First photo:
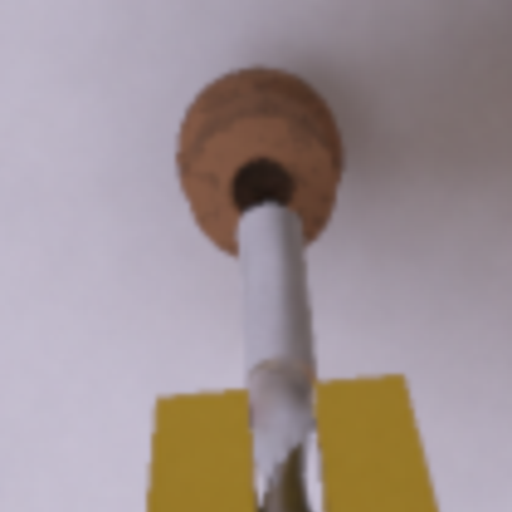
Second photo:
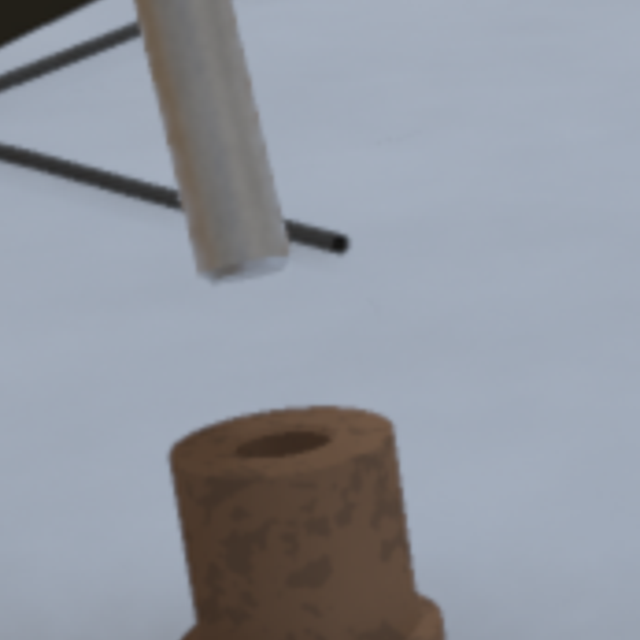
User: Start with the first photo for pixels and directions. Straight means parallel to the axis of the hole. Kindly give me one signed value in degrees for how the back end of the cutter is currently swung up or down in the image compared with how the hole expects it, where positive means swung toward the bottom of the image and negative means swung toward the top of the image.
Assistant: +20.3°

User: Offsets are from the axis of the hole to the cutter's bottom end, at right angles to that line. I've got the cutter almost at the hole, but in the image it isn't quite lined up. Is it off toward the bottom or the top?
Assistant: bottom

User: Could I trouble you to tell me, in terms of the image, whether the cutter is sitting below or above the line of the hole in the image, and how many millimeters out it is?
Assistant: Below, 1.2 mm
